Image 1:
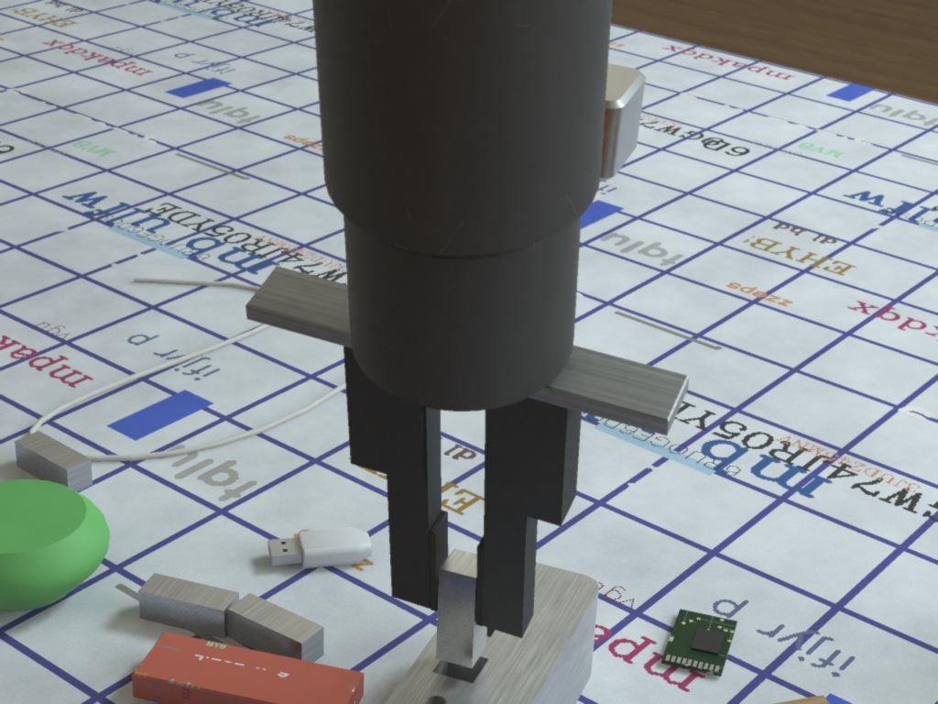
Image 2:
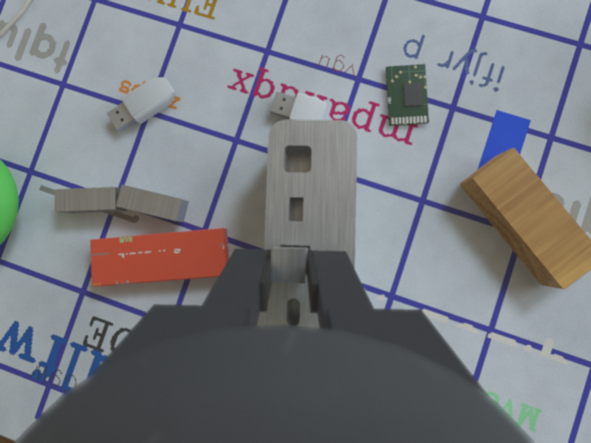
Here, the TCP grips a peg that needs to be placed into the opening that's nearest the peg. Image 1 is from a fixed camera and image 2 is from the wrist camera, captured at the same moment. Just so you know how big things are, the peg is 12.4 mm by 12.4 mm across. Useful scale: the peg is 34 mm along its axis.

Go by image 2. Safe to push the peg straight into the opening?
Yes. It's lined up and straight, so push it straight in.
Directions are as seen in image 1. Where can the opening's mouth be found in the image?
(460, 665)
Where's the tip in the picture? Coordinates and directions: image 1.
(461, 652)
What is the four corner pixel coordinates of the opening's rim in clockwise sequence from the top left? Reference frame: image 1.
(448, 647), (489, 658), (473, 683), (432, 672)
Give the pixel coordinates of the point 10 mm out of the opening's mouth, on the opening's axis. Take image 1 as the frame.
(461, 640)
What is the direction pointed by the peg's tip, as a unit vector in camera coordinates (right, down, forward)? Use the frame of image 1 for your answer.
[-0.04, 0.89, 0.45]
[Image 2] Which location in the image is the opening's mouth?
(294, 260)
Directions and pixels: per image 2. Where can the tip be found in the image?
(294, 261)
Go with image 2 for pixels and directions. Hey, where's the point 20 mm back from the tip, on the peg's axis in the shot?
(290, 263)
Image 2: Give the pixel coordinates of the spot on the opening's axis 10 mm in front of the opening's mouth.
(293, 261)
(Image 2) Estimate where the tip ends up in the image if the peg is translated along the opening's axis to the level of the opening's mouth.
(294, 260)
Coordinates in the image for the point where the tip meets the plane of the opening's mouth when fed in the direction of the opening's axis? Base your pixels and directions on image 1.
(460, 665)
